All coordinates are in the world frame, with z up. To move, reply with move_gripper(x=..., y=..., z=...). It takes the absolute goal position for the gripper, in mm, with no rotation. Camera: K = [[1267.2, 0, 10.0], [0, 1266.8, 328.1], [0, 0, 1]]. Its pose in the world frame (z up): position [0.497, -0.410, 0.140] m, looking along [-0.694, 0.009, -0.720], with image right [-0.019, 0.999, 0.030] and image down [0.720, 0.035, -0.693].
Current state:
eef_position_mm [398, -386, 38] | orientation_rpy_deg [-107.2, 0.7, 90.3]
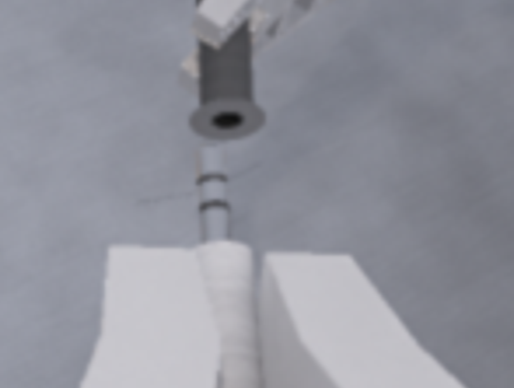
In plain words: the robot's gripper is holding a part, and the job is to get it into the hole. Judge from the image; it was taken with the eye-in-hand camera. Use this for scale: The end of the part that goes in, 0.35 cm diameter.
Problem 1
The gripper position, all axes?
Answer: [398, -386, 38]
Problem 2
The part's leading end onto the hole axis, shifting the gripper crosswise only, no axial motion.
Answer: move_gripper(x=396, y=-383, z=32)
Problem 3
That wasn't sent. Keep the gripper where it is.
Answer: move_gripper(x=398, y=-386, z=38)
